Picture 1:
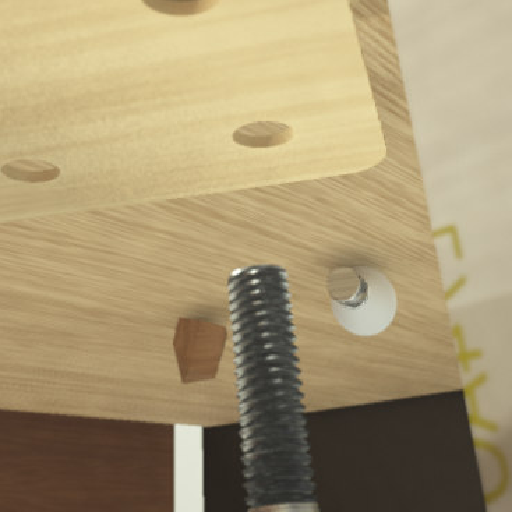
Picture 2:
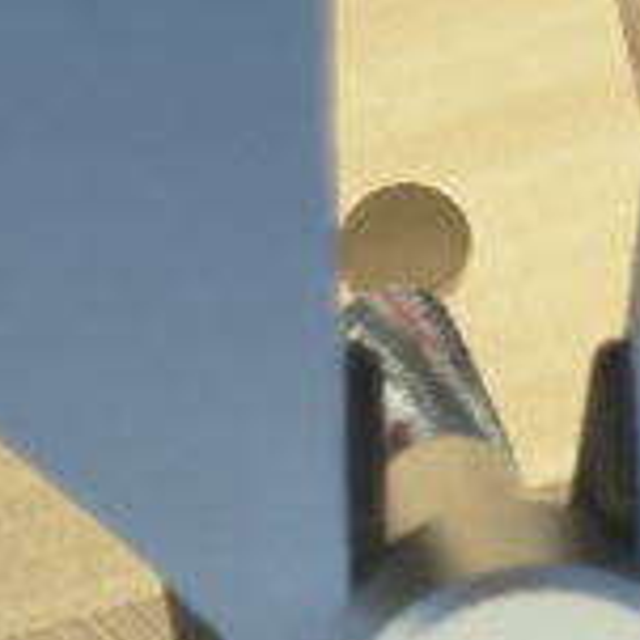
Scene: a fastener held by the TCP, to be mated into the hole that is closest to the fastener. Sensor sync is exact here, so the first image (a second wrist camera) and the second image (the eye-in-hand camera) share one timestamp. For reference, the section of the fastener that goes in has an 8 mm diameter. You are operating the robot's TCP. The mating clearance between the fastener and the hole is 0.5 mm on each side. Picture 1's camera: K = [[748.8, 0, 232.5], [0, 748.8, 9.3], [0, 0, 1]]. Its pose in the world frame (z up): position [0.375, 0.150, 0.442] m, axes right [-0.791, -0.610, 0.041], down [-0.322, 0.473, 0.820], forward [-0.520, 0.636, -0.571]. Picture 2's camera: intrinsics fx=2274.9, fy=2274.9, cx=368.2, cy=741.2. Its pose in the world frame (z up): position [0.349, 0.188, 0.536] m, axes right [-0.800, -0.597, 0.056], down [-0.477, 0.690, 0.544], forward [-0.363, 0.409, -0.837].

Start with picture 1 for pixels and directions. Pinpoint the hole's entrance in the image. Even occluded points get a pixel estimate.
(263, 135)
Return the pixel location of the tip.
(257, 273)
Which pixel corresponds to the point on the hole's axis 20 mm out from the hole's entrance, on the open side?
(272, 275)
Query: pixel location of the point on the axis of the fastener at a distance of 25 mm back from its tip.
(281, 504)
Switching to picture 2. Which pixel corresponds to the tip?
(392, 348)
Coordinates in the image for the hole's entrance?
(405, 250)
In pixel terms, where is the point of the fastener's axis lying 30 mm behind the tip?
(462, 550)
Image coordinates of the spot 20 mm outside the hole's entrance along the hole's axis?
(429, 376)
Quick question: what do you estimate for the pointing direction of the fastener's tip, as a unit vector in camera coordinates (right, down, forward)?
[-0.10, -0.46, 0.88]
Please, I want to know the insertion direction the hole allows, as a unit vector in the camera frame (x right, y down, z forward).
[-0.06, -0.54, 0.84]
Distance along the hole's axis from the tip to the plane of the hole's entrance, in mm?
20.2 mm
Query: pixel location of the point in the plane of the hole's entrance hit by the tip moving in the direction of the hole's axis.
(372, 223)
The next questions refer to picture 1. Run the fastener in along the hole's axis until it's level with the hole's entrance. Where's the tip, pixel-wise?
(248, 130)
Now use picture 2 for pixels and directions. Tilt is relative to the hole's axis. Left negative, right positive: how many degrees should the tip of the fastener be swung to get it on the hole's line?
3.3°
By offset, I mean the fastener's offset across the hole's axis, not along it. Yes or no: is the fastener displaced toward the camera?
Yes
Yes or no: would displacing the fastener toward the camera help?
No
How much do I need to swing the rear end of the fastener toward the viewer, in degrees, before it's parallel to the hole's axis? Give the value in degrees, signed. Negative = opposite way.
-5.1
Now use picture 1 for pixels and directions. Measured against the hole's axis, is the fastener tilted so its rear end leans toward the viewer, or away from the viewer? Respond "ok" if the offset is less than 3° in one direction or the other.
Toward
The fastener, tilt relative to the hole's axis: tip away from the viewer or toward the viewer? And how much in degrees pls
Away, 5.5°
